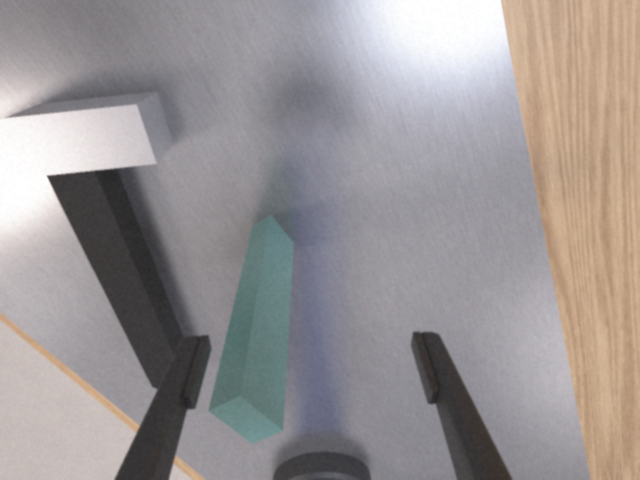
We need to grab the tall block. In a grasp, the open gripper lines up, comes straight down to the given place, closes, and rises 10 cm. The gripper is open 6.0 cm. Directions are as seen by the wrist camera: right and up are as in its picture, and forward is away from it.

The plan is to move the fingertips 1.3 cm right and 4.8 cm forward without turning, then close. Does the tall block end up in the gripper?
No.
